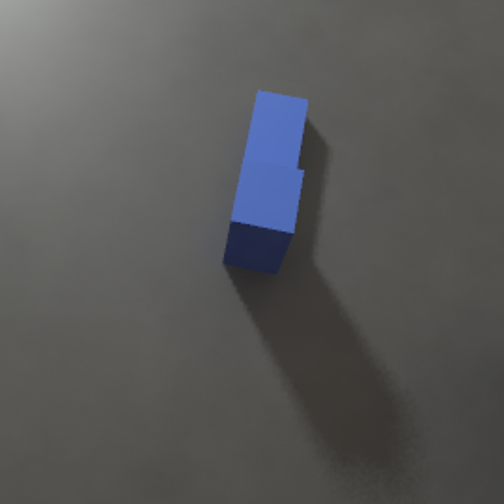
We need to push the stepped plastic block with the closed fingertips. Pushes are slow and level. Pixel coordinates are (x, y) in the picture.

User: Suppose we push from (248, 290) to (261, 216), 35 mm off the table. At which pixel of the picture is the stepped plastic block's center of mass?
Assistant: (264, 194)

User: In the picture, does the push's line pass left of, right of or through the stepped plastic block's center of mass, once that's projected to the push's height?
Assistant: Through it

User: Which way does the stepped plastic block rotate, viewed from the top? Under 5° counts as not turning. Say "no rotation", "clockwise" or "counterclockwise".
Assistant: no rotation
